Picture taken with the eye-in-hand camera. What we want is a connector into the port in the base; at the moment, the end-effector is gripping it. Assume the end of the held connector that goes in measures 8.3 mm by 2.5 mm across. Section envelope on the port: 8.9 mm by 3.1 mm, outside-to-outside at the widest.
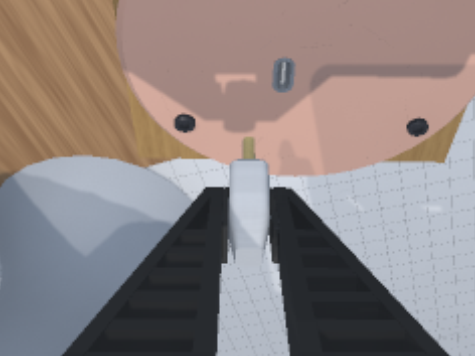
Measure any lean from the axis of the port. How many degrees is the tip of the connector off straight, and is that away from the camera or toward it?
9°, toward the camera

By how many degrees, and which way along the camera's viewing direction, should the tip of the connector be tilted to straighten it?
9° away from the camera

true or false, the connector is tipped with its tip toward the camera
true

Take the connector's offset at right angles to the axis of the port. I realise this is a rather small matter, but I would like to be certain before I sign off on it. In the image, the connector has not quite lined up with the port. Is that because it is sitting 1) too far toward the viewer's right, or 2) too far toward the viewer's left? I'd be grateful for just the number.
2
